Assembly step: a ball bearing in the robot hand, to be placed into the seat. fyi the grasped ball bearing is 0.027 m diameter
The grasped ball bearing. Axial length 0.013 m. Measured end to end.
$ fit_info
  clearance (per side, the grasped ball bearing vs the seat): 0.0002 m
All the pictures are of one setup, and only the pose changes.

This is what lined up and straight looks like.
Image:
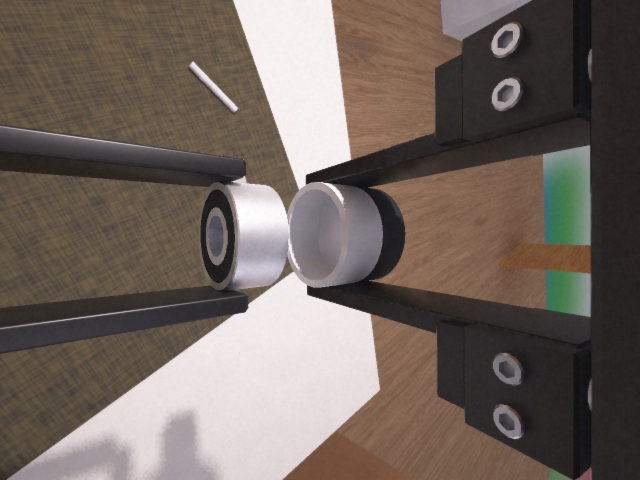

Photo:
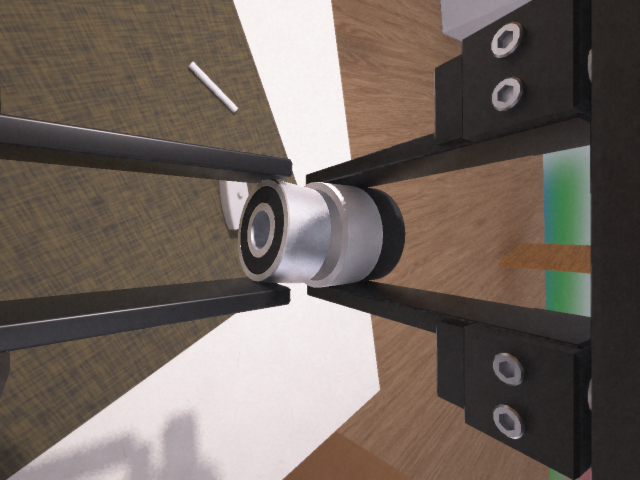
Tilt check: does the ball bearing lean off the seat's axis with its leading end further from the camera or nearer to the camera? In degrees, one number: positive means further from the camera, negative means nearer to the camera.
0.5

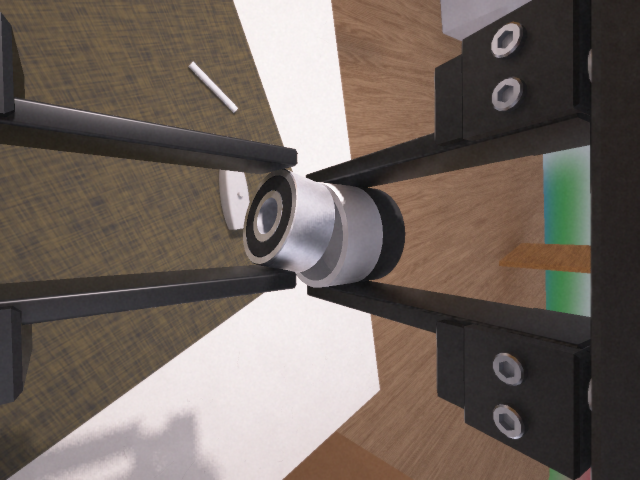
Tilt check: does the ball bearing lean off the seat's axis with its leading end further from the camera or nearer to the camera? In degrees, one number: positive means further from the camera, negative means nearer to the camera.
1.1

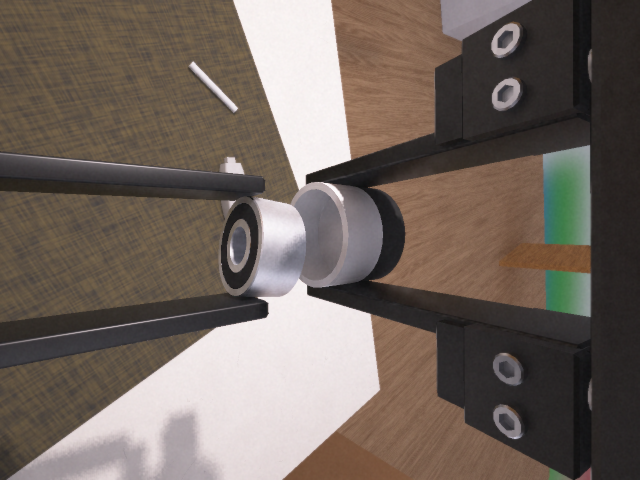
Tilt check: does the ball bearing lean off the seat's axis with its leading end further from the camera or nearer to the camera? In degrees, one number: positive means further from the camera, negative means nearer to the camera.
0.4
